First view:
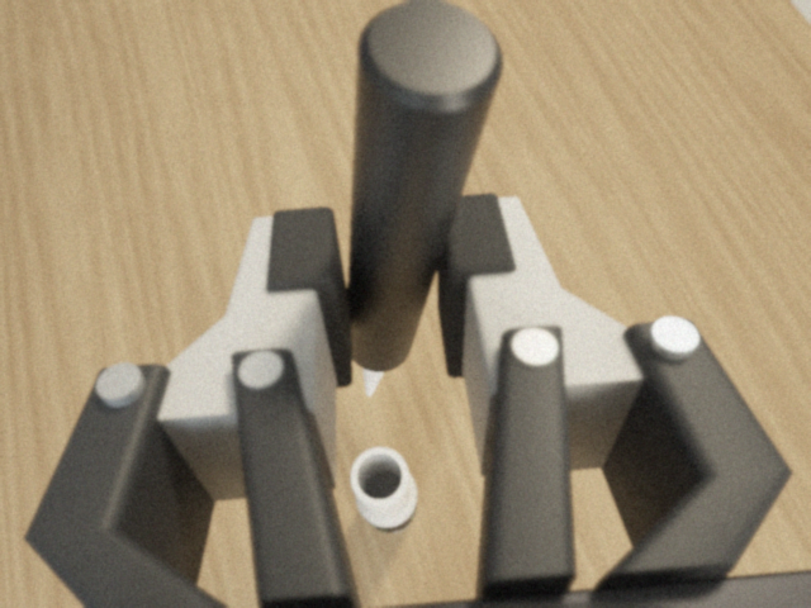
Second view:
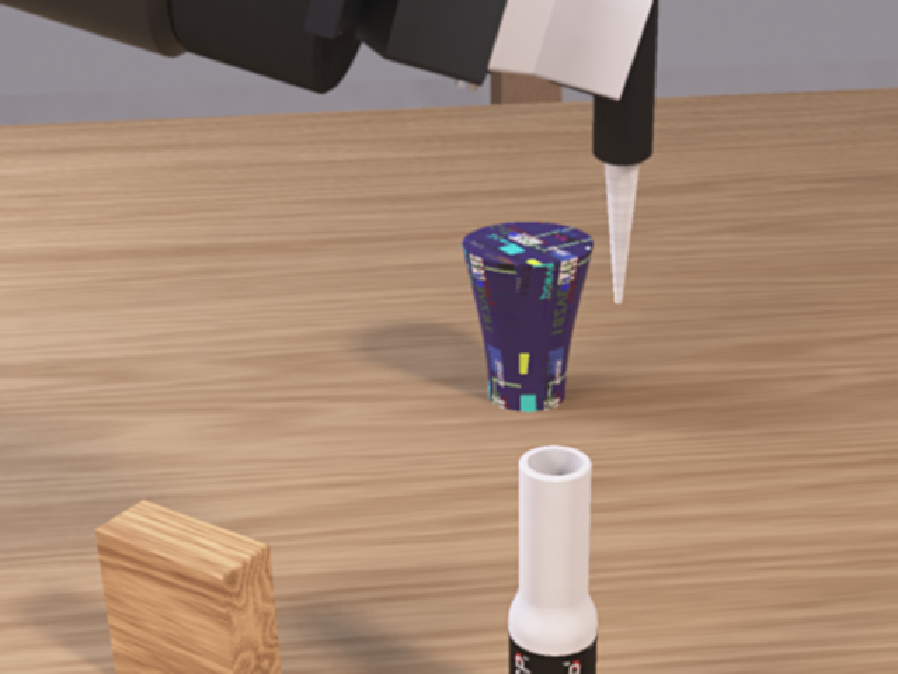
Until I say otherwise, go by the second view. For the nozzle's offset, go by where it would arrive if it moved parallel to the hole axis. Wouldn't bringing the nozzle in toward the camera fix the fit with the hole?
No

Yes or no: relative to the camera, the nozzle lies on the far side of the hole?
No

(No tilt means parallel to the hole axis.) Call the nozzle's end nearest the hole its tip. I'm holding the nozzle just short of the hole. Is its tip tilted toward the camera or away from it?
Away from the camera.

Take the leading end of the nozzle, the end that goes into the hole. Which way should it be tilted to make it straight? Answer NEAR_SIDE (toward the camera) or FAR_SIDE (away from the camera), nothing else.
NEAR_SIDE

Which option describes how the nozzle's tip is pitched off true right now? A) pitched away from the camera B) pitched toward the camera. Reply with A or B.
A

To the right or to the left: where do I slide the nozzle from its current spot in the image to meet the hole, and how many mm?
To the left, 13.8 mm
